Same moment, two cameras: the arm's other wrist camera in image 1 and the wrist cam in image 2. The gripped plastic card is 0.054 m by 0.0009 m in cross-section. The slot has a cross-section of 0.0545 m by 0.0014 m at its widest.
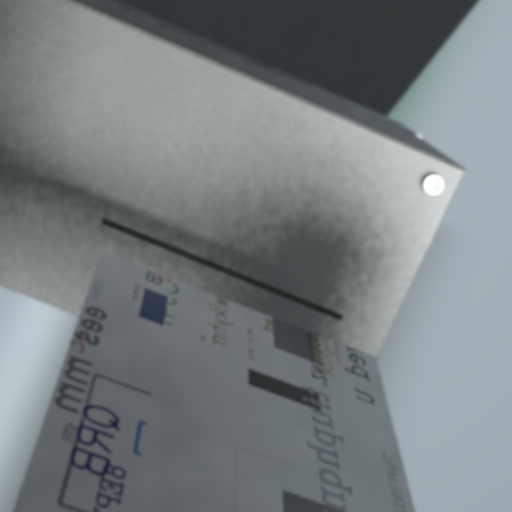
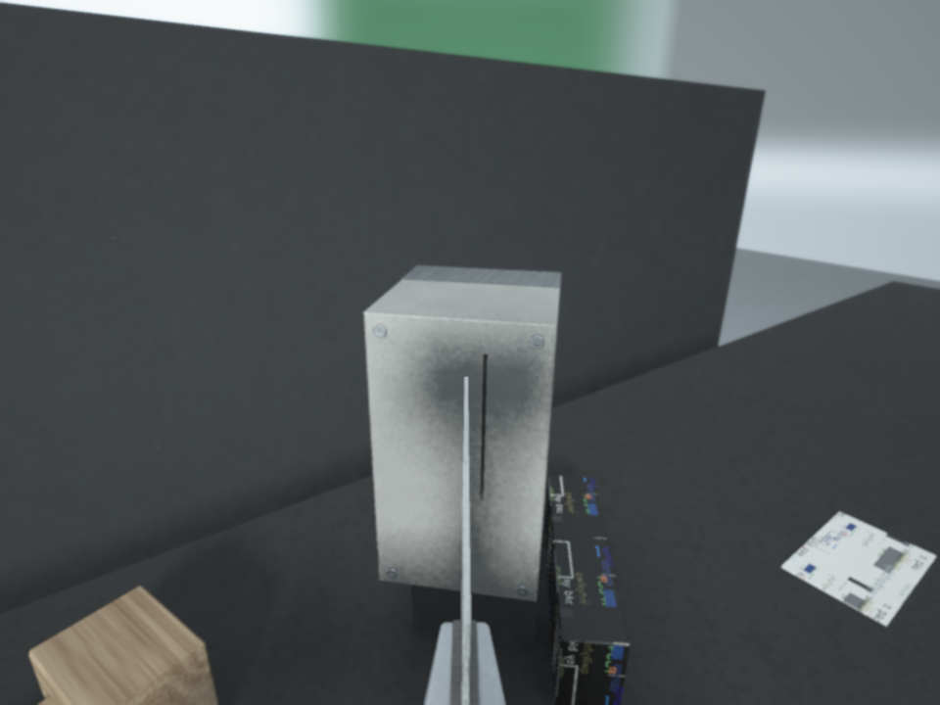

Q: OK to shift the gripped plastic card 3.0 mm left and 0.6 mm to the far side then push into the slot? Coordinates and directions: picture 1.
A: Not yet. Swing the gripped plastic card's rear end 10 degrees to the near side, pivoting on its tip. Then make that move, and push it straight in.
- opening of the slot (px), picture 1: (223, 269)
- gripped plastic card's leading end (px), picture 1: (240, 307)
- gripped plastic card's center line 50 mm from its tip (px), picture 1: (239, 505)
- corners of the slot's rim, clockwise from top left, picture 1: (107, 219), (339, 313), (336, 319), (105, 225)
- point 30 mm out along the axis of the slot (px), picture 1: (224, 321)
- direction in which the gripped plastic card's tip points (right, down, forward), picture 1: [-0.01, -0.32, 0.95]
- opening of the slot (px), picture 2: (483, 430)
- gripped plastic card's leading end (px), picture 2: (464, 464)
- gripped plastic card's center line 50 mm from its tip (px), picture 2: (464, 589)
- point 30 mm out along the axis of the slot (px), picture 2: (468, 482)
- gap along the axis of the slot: 24.8 mm
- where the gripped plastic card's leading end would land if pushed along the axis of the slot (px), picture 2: (478, 423)
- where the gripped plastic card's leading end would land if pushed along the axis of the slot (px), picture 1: (238, 266)

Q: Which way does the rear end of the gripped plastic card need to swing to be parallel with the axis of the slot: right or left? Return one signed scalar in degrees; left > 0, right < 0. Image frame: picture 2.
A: 9

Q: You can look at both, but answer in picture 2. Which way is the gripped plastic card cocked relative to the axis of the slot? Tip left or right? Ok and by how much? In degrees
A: left, 9 degrees
